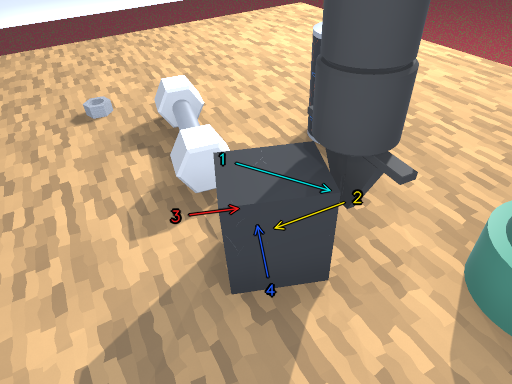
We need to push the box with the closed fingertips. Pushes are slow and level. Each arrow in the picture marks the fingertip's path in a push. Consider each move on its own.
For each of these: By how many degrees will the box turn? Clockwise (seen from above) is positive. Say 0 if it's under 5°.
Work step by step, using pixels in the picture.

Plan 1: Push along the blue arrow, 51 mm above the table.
Center of mass: (272, 218)
Path: (267, 276) to (257, 226)
Looking along the push, its line passes 13 mm left of the center of mass.
Pushing on the left turns it clockwise.
Answer: 31

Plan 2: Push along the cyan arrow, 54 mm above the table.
Center of mass: (272, 218)
Path: (236, 163) to (329, 190)
Looking along the push, its line passes 37 mm left of the center of mass.
Pushing on the left turns it clockwise.
Answer: 31
